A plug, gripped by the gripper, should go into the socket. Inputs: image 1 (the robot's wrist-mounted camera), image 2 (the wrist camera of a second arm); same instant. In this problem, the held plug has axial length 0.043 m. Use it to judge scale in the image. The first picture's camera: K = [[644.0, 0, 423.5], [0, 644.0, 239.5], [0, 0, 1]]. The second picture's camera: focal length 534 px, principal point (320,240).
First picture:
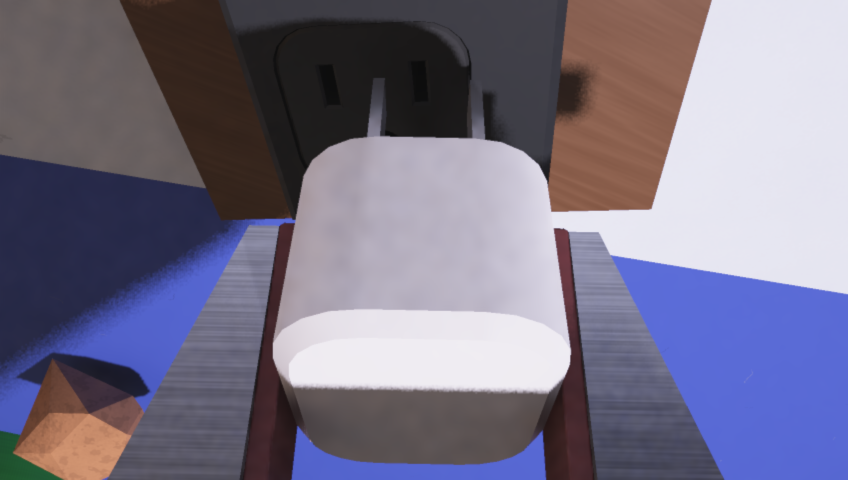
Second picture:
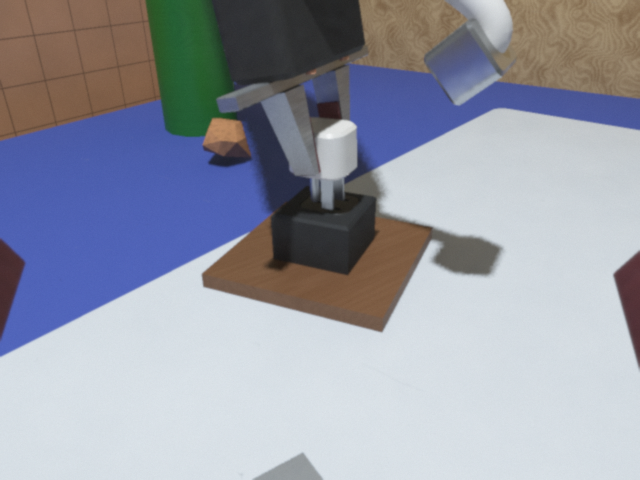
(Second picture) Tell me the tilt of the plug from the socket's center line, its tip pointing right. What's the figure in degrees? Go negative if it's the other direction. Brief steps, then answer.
Tip at (325,202)
30 mm back along its center line: (322,150)
If it were straight, that would be at (324,149)
The difference has a component of 2.0 px left
At about 1.93 px/mm, that's 2.0 / 1.93 = 1.0 mm
Its tail end leans asin(1.0 / 30) = 2° that way, so its tip points right
Answer: 2

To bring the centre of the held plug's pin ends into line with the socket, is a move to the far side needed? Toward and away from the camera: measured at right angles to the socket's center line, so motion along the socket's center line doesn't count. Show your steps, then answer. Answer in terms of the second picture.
The second picture: tip at (325,202), socket at (329,202)
The first picture: tip at (426,125), socket at (379,114)
Let g be the gap along the axis, d the offset away from the second picture's camera, and s the offset to the right in the second picture
s ≈ -2.7 mm
In the second picture it looks -0.2 mm out along the axis: 0.91 g + 0.42 d = -0.2
In the first picture it looks 6.8 mm across the axis (right is positive): -0.81 d - 0.58 s = 6.8
Solving: g = 2.8 mm, d = -6.5 mm
Answer: Yes

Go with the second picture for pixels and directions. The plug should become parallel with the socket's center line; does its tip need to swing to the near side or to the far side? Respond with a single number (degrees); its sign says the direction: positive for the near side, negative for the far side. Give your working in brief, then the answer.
If it were straight, the plug would be seen about 65° from end-on
It's seen about 65° from end-on
Its tail end leans 65 - 65 = 0°
Answer: 0

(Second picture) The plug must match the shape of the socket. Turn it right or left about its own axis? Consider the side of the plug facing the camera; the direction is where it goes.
Right

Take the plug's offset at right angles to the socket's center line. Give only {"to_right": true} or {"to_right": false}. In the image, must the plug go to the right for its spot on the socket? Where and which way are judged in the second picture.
{"to_right": true}

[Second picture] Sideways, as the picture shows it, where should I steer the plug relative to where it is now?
Further right
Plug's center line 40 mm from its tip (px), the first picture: (420,384)
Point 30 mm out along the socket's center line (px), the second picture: (329,150)
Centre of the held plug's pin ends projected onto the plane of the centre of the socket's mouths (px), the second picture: (325,207)
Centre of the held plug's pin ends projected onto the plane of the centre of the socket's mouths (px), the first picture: (427,112)

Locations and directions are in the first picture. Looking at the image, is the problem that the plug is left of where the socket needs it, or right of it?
It's right of it.
